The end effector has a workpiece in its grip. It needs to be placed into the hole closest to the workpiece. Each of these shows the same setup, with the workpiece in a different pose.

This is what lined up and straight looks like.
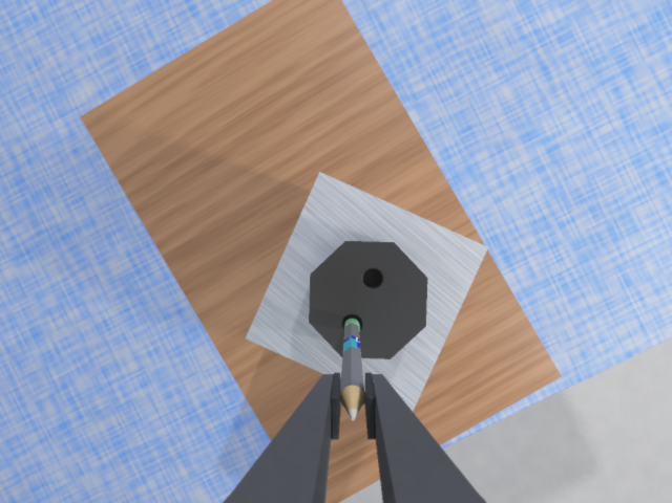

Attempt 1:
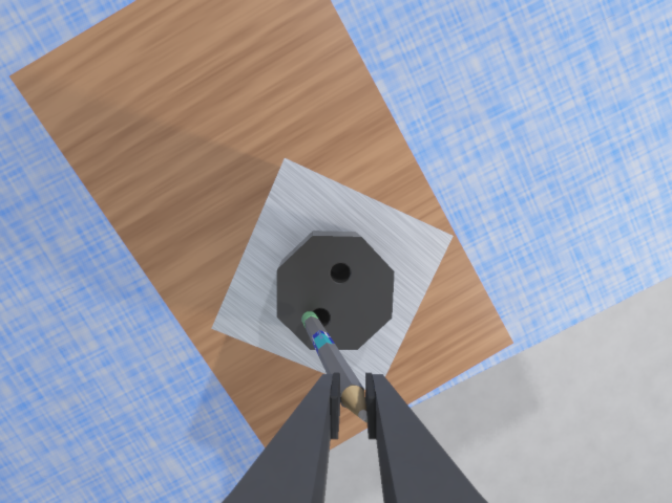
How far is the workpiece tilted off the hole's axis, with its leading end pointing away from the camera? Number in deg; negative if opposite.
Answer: +5
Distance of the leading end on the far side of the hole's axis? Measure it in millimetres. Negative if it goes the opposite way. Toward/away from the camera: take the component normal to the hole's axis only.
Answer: -2
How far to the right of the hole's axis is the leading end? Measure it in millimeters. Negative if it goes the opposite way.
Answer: -5

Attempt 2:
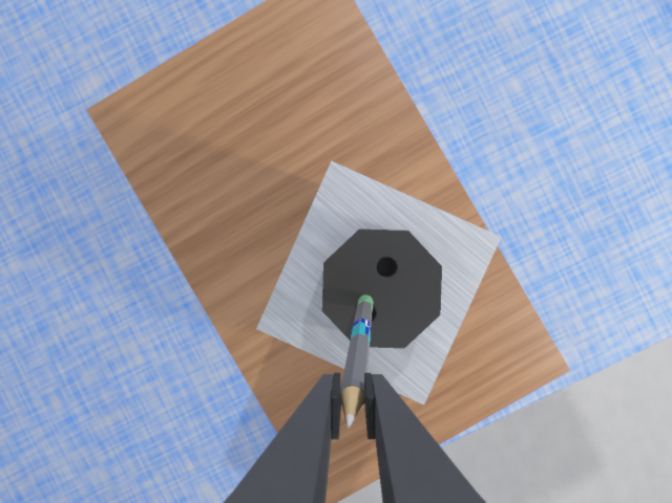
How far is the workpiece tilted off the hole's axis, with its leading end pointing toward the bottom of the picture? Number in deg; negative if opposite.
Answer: -7
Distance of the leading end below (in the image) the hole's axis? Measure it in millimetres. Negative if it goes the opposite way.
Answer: -6
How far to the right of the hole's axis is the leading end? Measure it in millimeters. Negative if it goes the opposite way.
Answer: 0

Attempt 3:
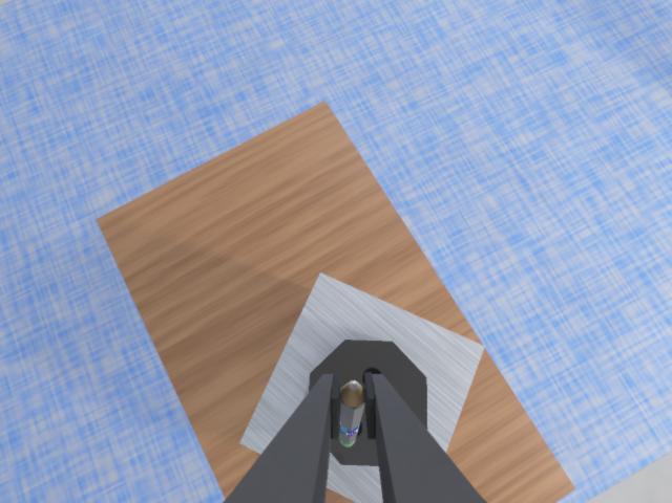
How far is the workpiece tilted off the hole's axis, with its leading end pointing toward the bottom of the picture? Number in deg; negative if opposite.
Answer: +19
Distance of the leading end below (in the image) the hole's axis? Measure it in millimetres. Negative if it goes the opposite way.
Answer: +3
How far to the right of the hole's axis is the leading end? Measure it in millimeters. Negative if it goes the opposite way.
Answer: -2
